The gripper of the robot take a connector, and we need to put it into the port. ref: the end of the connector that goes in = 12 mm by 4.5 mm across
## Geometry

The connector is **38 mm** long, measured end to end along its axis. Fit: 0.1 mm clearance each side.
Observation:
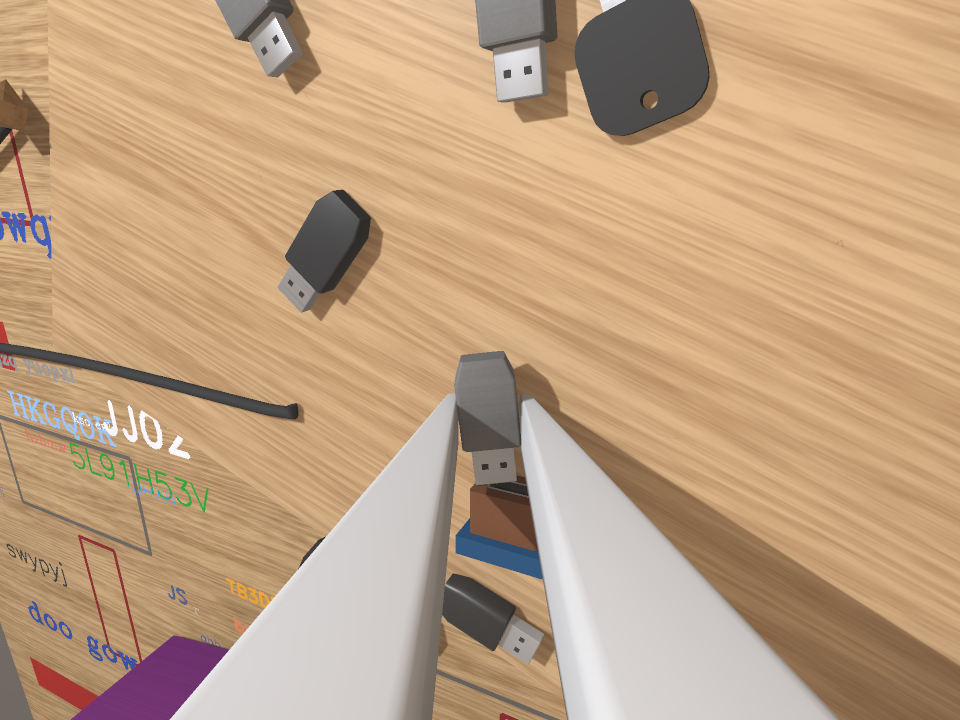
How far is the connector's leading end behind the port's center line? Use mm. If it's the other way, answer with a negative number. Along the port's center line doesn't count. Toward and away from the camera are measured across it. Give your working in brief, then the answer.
Tip at (496, 480), port at (511, 487)
Gap along the axis ≈ 0.9 mm
Pushed straight in, it lands at (496, 482)
Its miss has a component of 4.2 px away from the viewer
Scale that way ≈ 1.85 px/mm
Offset = 4.2 / 1.85 = 2.3 mm
Answer: 2.3
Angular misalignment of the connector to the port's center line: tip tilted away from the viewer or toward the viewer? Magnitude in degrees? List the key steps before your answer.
Tip at (496, 480)
30 mm back along its center line: (485, 383)
If it were straight, that would be at (496, 384)
The difference has a component of 2.1 px away from the viewer
At about 1.37 px/mm, that's 2.1 / 1.37 = 1.5 mm
Its back end leans asin(1.5 / 30) = 3° that way, so its tip points toward the viewer
Answer: toward, 3 degrees
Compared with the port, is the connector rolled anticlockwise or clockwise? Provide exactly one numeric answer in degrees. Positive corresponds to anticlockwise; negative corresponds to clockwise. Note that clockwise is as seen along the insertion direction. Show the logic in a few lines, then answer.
Across its tip, its midline runs from (475, 482) to (516, 478)
Matched to the port, that would run from (477, 477) to (515, 482)
So it's rolled about 25° anticlockwise
Answer: 25
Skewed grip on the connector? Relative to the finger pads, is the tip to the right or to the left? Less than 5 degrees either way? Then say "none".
right
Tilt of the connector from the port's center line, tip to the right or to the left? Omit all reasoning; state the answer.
right
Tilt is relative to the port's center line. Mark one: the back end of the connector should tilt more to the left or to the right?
right
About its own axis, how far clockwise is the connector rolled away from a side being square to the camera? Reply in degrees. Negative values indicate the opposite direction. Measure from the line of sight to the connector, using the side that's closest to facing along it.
2
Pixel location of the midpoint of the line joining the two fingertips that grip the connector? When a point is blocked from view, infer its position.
(488, 417)
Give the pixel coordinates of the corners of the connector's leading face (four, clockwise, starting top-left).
(475, 478), (516, 474), (517, 481), (475, 485)
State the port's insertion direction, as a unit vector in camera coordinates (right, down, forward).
[0.00, 0.94, 0.34]
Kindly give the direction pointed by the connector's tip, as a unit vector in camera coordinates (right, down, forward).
[0.11, 0.95, 0.28]
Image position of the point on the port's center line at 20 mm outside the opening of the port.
(512, 424)
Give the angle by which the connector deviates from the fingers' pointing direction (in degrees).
88 degrees
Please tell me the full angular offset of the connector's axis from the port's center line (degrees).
7 degrees
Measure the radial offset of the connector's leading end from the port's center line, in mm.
5.0 mm
